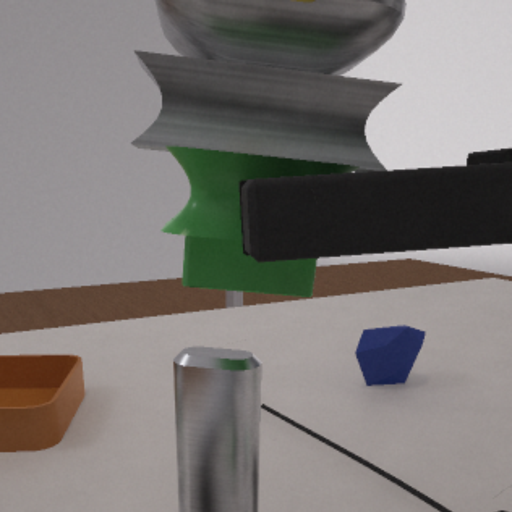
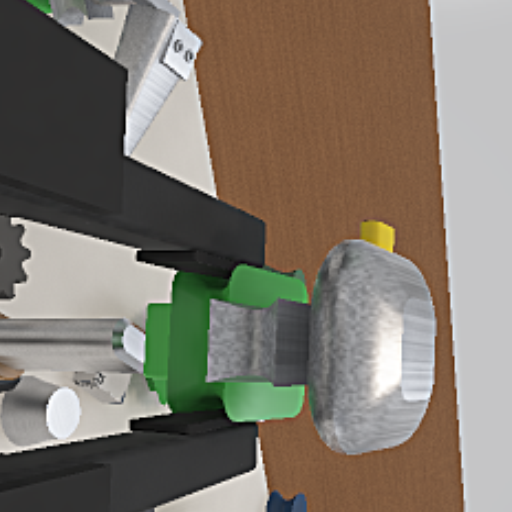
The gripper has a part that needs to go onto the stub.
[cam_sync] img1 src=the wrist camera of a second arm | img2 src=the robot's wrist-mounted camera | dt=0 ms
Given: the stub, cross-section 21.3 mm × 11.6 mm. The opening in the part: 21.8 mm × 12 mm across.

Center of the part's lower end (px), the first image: [244, 285]
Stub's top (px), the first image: [217, 352]
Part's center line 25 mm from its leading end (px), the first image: [256, 168]
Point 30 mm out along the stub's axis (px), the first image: [215, 221]
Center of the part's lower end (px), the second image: [179, 342]
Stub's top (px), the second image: [140, 346]
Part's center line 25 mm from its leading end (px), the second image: [263, 345]
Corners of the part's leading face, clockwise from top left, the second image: [146, 302], [211, 312], [208, 378], [142, 378]
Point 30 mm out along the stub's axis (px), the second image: [238, 347]
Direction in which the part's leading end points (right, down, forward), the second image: [-0.87, -0.02, 0.50]
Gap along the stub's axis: 16 mm
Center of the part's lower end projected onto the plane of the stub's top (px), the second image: [127, 342]
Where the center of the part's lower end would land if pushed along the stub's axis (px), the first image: [244, 353]
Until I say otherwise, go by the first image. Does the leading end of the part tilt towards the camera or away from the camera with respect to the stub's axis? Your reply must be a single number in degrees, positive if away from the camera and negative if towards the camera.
-1
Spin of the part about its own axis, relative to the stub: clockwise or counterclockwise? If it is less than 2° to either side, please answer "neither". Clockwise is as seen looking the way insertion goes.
Counterclockwise
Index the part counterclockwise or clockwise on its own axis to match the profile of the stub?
Clockwise
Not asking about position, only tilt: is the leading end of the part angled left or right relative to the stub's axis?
Left
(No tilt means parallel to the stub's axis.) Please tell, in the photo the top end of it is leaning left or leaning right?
right
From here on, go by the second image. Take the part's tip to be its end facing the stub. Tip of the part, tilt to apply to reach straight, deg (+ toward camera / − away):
5°
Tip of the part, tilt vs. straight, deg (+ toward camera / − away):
-5°
